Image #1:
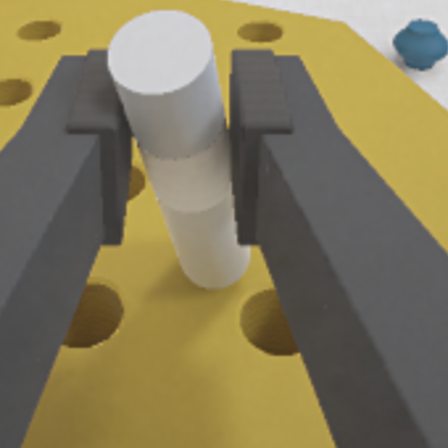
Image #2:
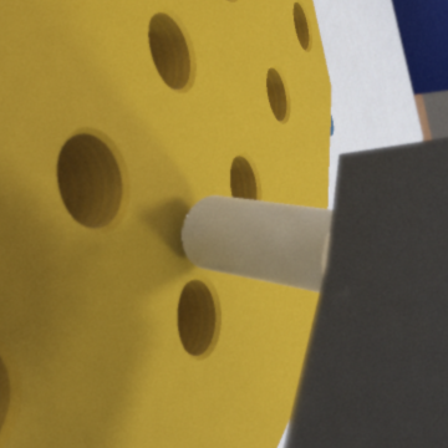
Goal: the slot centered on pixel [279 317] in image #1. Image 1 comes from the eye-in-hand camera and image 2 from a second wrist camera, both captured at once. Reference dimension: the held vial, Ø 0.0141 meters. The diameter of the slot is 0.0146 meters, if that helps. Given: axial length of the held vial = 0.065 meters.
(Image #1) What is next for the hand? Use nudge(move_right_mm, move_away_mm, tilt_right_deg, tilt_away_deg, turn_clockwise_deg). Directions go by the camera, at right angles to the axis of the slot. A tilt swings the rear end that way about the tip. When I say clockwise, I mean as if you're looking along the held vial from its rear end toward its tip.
nudge(12.3, -10.6, 5, 21, 0)
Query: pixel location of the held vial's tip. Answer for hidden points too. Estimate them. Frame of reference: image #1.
(215, 254)
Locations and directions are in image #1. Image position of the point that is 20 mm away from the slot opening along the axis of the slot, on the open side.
(282, 235)
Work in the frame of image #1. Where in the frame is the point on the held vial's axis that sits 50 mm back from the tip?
(176, 113)
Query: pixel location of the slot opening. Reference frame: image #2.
(200, 317)
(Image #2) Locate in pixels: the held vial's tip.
(208, 231)
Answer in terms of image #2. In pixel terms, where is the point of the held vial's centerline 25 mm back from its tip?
(312, 248)
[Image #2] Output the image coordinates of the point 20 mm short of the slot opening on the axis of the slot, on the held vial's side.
(298, 309)
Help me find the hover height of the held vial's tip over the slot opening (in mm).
4 mm
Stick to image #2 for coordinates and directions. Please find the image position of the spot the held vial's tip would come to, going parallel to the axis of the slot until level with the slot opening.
(190, 233)
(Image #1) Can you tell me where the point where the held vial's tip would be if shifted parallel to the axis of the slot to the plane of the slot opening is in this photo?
(215, 269)
